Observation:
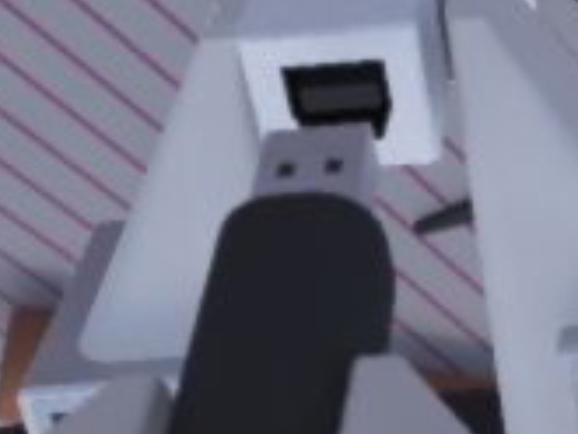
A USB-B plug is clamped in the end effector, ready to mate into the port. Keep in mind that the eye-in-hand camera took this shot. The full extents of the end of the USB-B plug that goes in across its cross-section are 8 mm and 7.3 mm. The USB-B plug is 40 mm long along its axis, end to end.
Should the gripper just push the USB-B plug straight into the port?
Yes. It's lined up and straight, so slide it straight in.
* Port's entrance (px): (340, 102)
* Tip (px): (327, 164)
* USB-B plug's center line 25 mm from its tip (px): (285, 379)
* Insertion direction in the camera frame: [-0.02, -0.60, 0.80]
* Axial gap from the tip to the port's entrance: 8.6 mm
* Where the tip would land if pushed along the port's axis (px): (340, 102)
